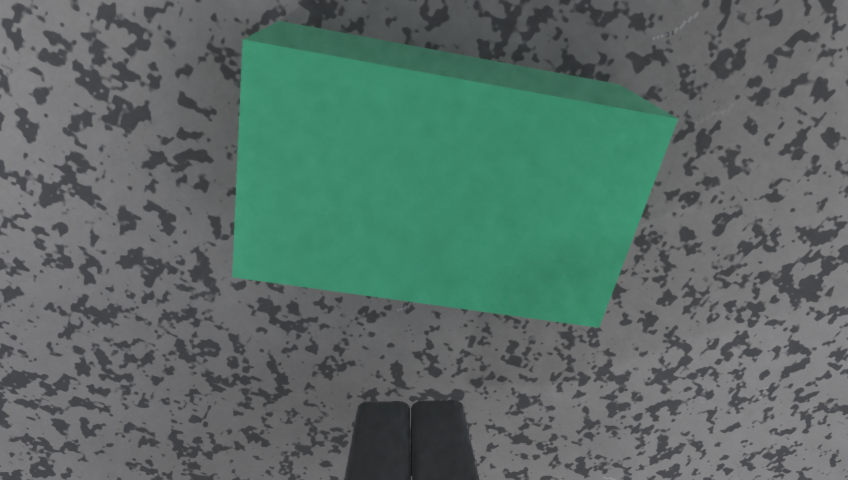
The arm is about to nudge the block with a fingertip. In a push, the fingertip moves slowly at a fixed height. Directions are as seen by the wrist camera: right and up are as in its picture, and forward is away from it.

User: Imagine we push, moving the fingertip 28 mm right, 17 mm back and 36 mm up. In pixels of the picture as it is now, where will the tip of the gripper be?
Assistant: (575, 256)

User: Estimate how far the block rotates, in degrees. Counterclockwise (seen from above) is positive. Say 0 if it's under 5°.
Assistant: 31

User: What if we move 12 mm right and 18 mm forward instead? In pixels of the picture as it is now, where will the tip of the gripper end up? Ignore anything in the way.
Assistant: (465, 413)

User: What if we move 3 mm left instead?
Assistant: (396, 441)
